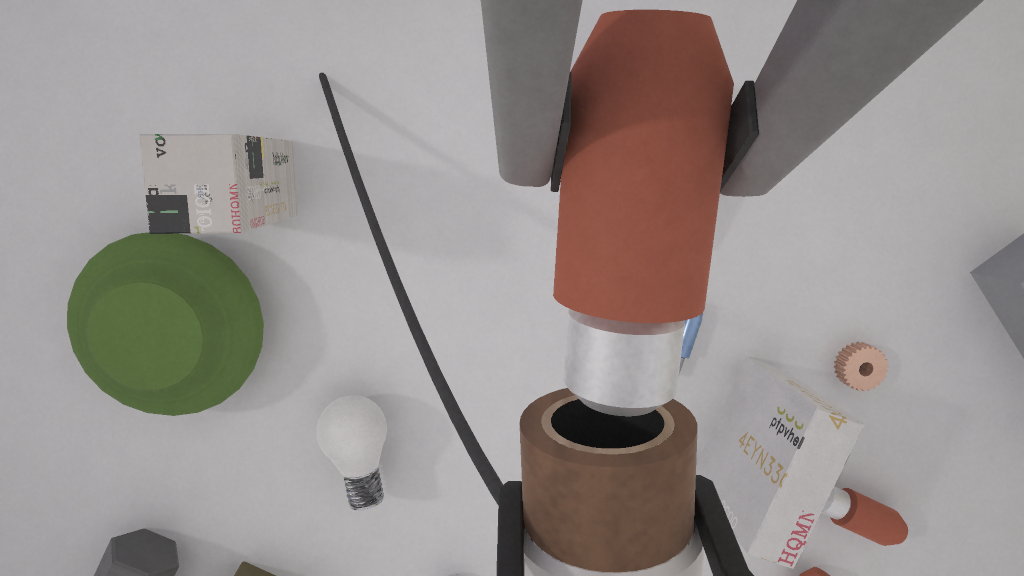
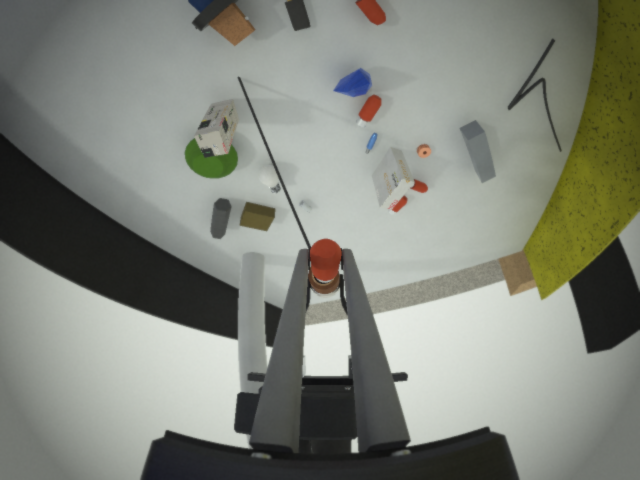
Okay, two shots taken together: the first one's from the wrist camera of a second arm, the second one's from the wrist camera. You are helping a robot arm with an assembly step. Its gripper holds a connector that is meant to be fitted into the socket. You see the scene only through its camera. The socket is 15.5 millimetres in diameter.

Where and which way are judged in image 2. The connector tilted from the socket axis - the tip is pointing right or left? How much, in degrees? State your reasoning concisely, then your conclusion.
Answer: Tip at (324, 274)
30 mm back along its center line: (325, 259)
If it were straight, that would be at (321, 259)
The difference has a component of 4.0 px right
At about 1.54 px/mm, that's 4.0 / 1.54 = 2.6 mm
Its rear end leans asin(2.6 / 30) = 5° that way, so its tip points left
Answer: Left, 5 degrees
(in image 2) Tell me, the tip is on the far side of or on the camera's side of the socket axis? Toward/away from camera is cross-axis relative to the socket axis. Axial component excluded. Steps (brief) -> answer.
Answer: Image 2: tip at (324, 274), socket at (323, 274)
Image 1: tip at (618, 398), socket at (607, 420)
Let g be the gap along the axis, d the offset away from image 2's camera, and s the offset to the right in image 2
s ≈ 1.1 mm
In image 2 it looks 0.0 mm out along the axis: 0.32 g + 0.95 d - 0.01 s = 0.0
In image 1 it looks 2.9 mm out along the axis: 0.89 g + 0.43 d + 0.16 s = 2.9
Solving: g = 3.6 mm, d = -1.2 mm
Answer: Camera's side
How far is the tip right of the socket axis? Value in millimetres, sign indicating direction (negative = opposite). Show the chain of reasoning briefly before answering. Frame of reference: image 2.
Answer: Tip at (324, 274), socket at (323, 274)
Gap along the axis ≈ 3.7 mm
Pushed straight in, it lands at (325, 275)
Its miss has a component of 1.4 px right
Scale that way ≈ 1.3 px/mm
Offset = 1.4 / 1.3 = 1.1 mm
Answer: +1.1
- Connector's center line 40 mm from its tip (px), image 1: (648, 88)
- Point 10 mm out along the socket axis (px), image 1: (606, 352)
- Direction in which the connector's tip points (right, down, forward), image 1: [-0.05, 0.96, 0.27]
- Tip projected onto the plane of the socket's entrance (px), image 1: (617, 423)
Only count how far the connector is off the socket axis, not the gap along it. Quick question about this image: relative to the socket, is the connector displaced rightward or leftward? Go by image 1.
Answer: It's displaced rightward.
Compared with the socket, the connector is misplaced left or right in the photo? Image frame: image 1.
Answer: Right
